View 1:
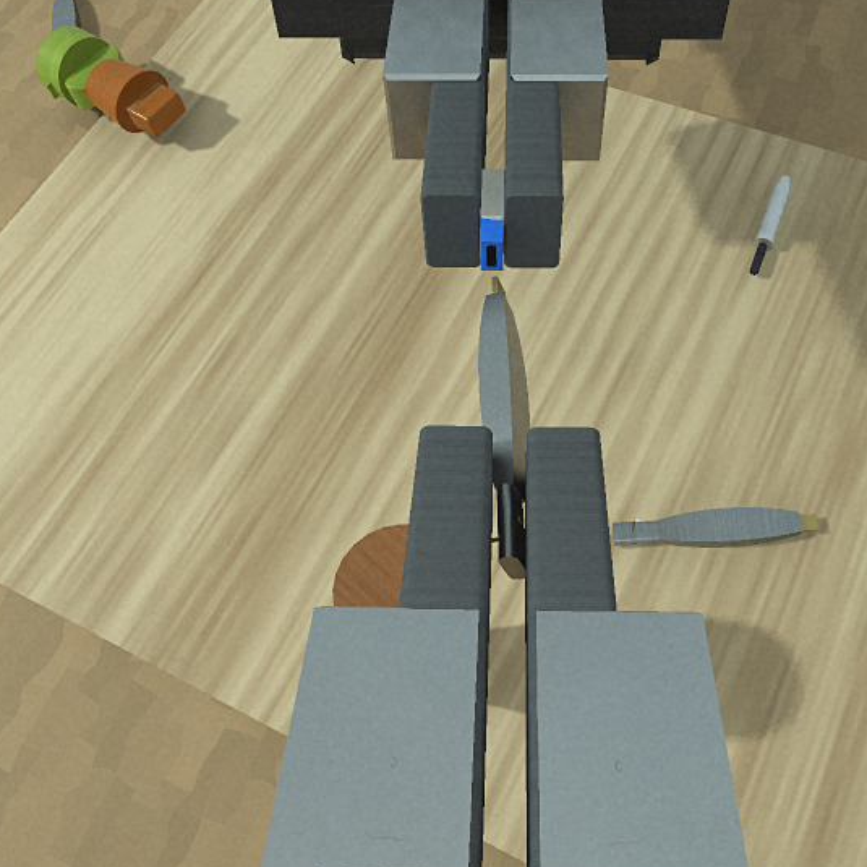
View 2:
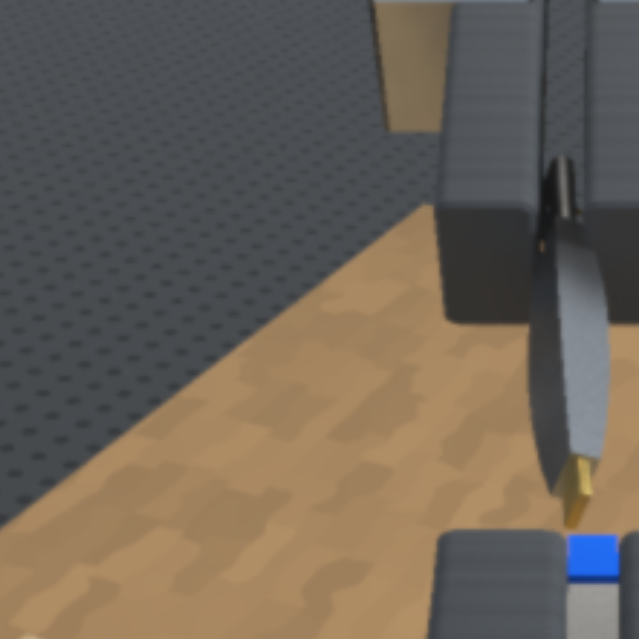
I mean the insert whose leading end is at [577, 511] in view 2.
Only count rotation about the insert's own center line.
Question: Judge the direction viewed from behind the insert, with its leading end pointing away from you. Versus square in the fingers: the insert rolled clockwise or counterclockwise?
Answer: Counterclockwise

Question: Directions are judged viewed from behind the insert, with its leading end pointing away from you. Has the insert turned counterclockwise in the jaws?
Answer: Yes
